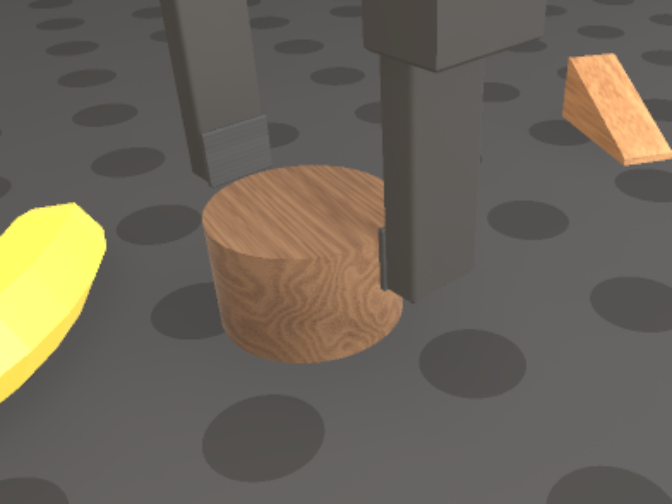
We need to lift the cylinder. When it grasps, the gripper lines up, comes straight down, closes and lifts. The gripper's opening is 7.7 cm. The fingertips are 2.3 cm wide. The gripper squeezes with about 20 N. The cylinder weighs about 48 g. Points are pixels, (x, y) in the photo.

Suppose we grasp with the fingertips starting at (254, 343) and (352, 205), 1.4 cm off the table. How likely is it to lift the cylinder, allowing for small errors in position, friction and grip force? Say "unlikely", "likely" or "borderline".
likely
